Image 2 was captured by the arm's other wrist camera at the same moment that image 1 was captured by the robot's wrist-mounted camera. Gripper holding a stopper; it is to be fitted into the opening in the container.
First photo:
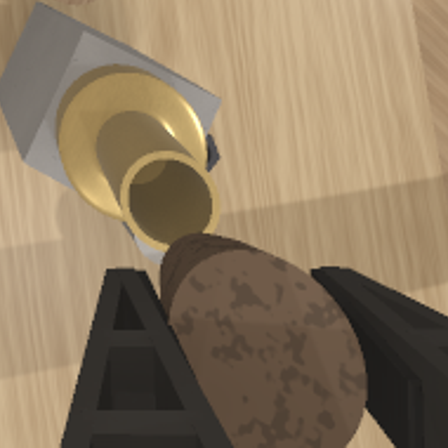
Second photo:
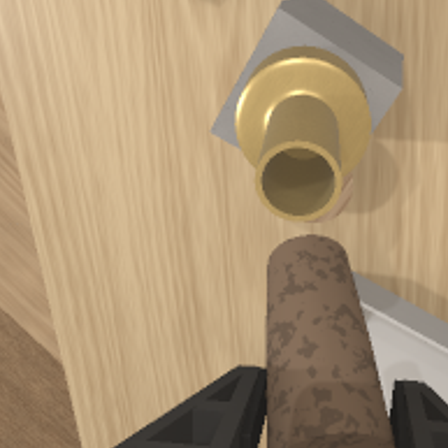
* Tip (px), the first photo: (209, 286)
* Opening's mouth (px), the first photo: (169, 201)
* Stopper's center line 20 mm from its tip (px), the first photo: (228, 309)
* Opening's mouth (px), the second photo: (298, 182)
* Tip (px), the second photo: (307, 263)
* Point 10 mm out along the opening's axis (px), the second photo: (297, 198)
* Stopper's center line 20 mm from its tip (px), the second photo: (317, 341)
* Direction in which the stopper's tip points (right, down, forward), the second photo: [-0.13, -0.71, 0.70]
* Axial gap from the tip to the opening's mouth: 42 mm
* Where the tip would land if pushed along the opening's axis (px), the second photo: (311, 184)
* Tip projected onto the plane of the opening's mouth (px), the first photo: (155, 200)

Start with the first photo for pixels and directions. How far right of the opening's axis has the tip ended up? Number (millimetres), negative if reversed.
-3

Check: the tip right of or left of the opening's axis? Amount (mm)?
3 mm left

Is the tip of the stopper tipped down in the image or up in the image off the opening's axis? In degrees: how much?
16° down

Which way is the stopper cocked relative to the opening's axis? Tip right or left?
Right
